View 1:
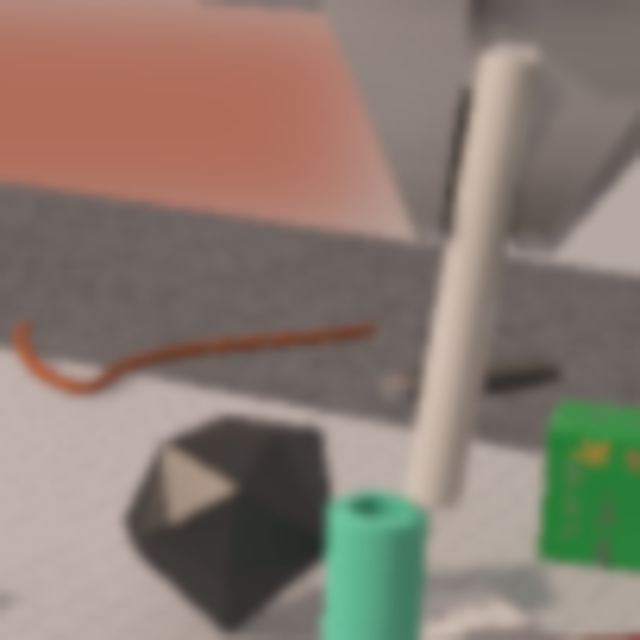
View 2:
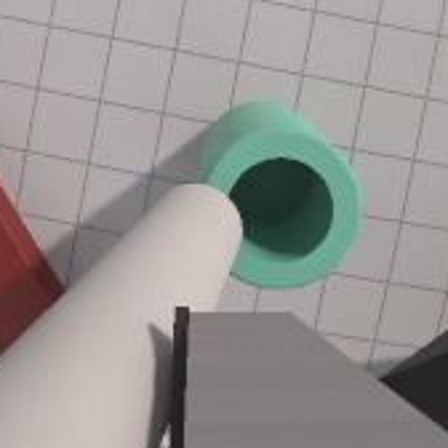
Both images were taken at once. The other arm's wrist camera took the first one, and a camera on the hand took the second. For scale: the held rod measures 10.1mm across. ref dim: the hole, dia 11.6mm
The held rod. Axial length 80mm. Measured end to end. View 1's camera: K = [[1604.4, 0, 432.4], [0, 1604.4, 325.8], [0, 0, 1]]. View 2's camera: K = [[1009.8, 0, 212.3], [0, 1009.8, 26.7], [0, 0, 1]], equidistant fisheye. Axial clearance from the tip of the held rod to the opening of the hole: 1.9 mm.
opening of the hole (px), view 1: (380, 506)
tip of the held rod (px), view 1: (432, 500)
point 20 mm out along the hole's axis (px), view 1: (386, 399)
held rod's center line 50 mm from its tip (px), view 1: (481, 229)
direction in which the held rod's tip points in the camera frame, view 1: [-0.17, 0.95, 0.26]
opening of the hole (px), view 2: (280, 210)
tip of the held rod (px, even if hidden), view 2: (195, 228)
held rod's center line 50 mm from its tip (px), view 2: (89, 389)
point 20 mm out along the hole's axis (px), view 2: (295, 249)
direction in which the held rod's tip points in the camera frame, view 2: [0.11, 0.01, 0.99]
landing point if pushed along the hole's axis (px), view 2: (195, 225)
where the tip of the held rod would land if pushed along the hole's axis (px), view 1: (431, 510)

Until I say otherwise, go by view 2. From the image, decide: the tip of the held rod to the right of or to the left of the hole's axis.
left

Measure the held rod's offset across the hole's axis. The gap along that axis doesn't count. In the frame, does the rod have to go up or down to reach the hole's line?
It has to go up in the frame.

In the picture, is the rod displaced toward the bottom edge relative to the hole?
Yes

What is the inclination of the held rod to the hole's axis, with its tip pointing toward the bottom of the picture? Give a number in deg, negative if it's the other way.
0

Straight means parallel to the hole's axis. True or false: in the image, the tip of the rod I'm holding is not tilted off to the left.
True

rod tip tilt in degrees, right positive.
6

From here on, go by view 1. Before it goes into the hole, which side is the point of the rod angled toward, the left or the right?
It's angled toward the left.

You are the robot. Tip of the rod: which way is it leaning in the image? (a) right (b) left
b

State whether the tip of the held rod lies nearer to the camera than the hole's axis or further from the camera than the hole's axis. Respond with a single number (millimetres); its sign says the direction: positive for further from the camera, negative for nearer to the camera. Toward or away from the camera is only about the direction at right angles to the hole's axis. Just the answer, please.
-0.5
